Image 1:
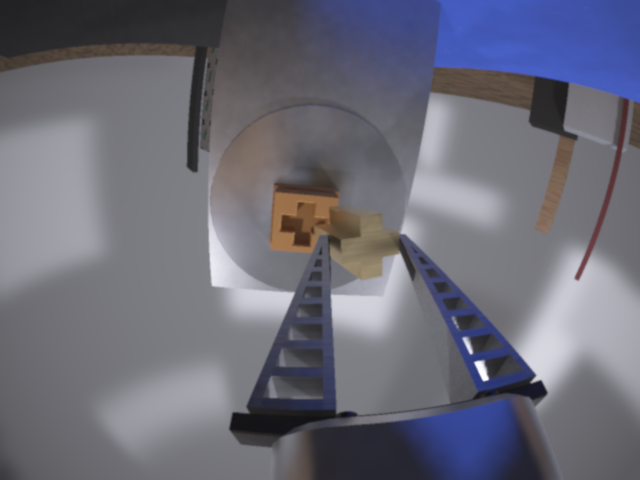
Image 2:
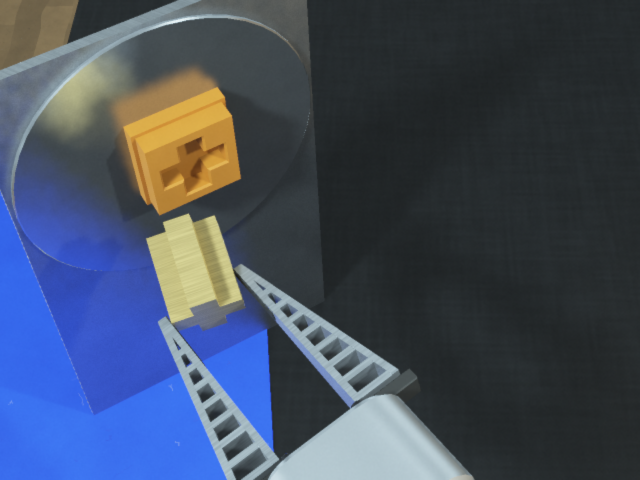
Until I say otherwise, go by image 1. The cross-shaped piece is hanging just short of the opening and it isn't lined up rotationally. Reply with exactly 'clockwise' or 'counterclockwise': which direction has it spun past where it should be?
counterclockwise

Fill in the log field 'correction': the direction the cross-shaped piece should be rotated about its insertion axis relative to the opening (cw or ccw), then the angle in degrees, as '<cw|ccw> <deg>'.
cw 8

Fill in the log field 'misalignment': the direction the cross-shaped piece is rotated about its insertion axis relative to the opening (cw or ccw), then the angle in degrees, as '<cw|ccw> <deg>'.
ccw 8

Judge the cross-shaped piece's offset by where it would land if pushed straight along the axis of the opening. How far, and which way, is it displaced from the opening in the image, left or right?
21.8 mm right

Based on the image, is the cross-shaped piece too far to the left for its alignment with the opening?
No

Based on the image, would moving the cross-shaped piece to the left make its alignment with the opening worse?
No

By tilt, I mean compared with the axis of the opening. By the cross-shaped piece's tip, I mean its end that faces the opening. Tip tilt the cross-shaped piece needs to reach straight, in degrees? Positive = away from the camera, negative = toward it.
-9°

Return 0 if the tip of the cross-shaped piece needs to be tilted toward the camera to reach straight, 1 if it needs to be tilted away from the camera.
0

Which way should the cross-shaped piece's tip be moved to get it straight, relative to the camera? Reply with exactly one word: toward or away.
toward

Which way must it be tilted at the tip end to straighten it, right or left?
right

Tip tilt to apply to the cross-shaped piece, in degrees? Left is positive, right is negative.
-15°
